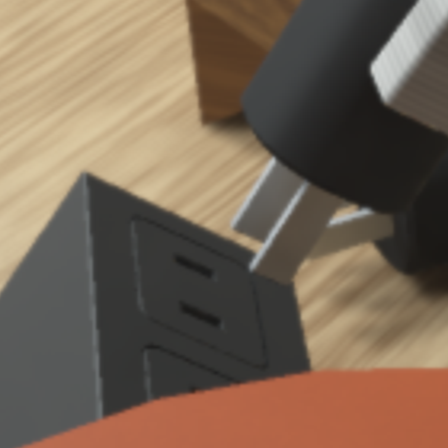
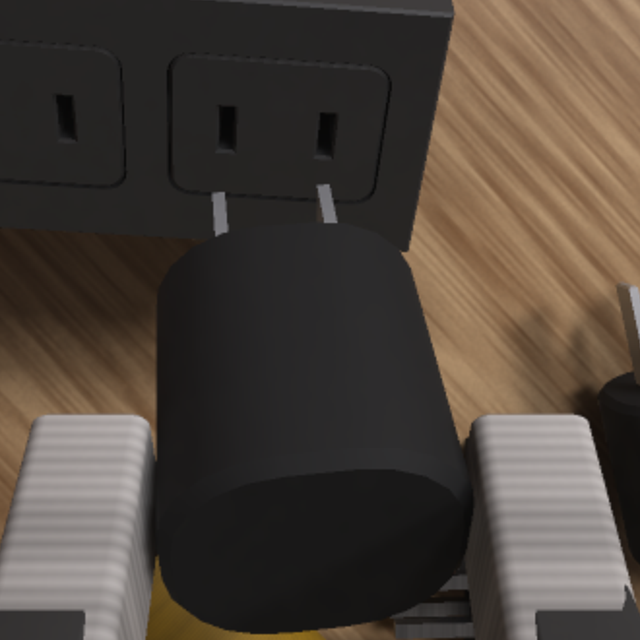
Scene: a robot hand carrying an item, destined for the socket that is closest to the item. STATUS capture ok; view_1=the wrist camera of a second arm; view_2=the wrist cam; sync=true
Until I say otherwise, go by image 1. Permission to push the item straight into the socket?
No. Tilt the item's rear end 3° right and 6° to the near side, pivoting on its tip. Turn it 5° clockwise, as seen from its rear end. Move the item 4.0 mm left and 1.7 mm to the near side. Then slide it straight in.
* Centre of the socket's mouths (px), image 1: [198, 290]
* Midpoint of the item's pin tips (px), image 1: [257, 256]
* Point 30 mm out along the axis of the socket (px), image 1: [309, 138]
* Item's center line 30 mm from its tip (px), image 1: [364, 90]
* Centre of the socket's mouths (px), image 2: [275, 133]
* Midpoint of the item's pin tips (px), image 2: [271, 206]
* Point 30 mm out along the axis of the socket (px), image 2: [268, 301]
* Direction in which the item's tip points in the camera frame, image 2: [-0.12, -0.63, 0.77]
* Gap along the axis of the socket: 9.4 mm
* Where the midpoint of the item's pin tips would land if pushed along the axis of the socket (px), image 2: [273, 160]
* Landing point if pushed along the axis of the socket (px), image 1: [223, 302]
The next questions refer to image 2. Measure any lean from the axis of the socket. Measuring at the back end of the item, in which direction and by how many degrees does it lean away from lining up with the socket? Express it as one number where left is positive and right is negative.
-7°
